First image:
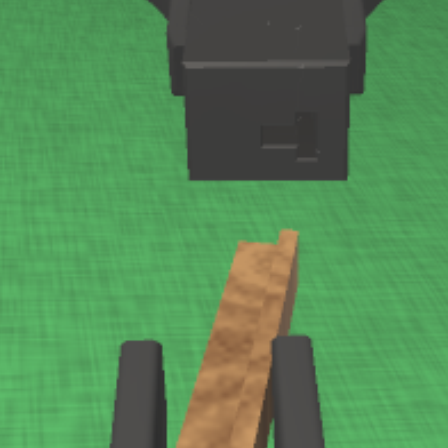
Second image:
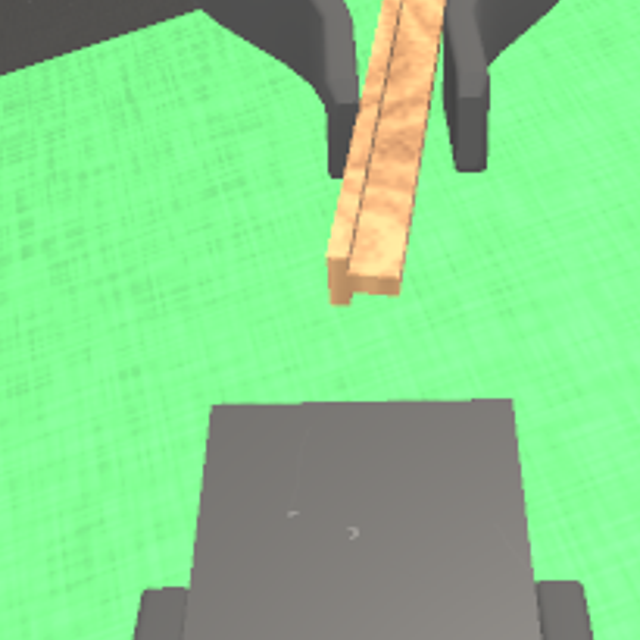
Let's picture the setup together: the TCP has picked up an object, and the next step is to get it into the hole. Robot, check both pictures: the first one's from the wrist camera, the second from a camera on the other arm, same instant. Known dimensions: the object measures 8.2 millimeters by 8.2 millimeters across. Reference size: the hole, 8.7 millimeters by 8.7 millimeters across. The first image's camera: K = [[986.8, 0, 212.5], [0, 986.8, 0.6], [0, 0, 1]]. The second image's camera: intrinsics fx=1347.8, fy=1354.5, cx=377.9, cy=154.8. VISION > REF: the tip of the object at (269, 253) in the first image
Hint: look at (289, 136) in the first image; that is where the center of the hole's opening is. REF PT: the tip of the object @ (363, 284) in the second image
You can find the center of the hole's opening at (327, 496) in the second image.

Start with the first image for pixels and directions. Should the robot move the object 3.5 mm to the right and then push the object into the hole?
No. Tilt the object's rear end 8° to the right and 5° further from the camera, pivoting on its tip. Then make that move, and push it straight in.
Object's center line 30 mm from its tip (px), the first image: (230, 409)
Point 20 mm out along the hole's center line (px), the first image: (292, 210)
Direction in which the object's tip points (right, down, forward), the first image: [0.19, -0.33, 0.93]
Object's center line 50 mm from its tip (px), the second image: (413, 20)
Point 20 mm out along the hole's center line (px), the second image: (331, 346)
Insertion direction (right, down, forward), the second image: [0.01, 0.60, -0.80]
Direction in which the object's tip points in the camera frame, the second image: [-0.13, 0.66, -0.74]
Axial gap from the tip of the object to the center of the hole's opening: 29.6 mm
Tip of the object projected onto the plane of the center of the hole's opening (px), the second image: (363, 495)
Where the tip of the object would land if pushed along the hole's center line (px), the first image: (268, 136)
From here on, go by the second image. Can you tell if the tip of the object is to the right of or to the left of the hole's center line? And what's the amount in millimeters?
Right, 3.4 mm
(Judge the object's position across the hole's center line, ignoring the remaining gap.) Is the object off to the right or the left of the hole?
It's off to the right.
